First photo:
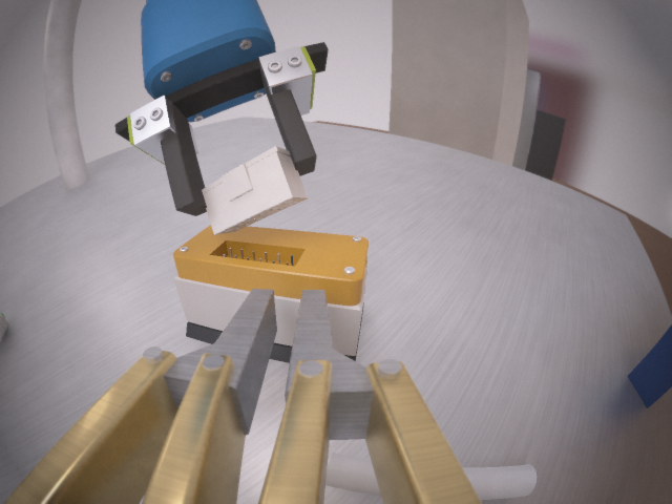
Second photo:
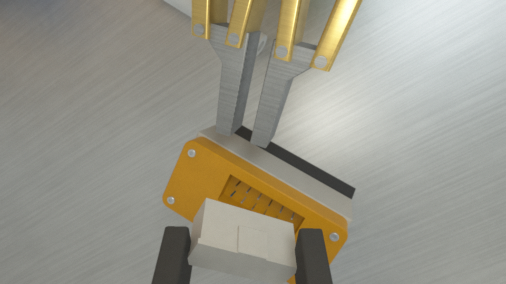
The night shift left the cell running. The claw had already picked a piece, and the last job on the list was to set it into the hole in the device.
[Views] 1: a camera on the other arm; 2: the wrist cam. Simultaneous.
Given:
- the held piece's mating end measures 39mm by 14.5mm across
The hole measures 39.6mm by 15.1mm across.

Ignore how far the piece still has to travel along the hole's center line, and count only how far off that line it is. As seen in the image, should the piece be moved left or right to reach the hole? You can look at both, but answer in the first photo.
Left

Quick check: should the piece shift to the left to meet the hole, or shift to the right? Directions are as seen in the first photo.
It should shift to the left.

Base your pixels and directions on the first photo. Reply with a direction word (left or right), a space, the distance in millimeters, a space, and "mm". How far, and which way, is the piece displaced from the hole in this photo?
right 2.7 mm

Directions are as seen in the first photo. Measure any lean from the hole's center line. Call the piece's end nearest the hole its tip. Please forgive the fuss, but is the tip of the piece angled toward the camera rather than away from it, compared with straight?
Yes

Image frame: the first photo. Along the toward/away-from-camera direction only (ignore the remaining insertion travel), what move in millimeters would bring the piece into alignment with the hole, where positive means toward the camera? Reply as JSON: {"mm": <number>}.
{"mm": -1.3}

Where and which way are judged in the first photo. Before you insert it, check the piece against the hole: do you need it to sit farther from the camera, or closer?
Farther

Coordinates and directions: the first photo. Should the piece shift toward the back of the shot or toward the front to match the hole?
Toward the back

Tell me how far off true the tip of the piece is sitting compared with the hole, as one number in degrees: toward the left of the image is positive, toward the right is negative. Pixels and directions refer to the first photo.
-14°

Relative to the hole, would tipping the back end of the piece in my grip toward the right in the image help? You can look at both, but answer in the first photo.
Yes

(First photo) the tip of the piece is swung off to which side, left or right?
right
